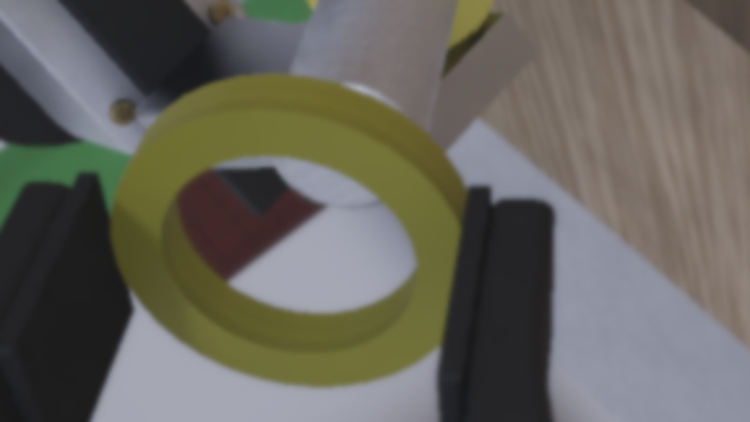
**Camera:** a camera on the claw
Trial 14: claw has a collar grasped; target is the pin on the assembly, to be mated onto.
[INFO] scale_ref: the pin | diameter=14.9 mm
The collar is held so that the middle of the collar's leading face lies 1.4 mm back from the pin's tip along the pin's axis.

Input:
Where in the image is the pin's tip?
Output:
[340, 161]
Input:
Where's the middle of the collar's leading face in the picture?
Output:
[299, 220]
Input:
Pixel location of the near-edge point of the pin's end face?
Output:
[354, 116]
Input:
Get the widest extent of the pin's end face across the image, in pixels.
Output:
116
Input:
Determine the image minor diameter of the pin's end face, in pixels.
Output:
90
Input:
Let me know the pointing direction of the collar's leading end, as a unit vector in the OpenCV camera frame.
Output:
[0.09, -0.71, 0.70]
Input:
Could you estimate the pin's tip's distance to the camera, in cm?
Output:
12.3 cm
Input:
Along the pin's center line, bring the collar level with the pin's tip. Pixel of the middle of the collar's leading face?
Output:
[302, 211]
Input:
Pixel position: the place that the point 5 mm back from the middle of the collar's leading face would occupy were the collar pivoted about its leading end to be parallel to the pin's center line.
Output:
[288, 255]
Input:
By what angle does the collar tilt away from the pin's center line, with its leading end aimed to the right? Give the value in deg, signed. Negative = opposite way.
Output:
0
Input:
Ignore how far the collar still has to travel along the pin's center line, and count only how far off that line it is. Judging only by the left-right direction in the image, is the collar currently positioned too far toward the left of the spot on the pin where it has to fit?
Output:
Yes
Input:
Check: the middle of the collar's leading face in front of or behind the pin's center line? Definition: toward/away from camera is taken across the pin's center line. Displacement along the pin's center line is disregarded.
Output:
behind
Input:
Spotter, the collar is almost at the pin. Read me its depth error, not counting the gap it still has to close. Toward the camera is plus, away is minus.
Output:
-7.4 mm
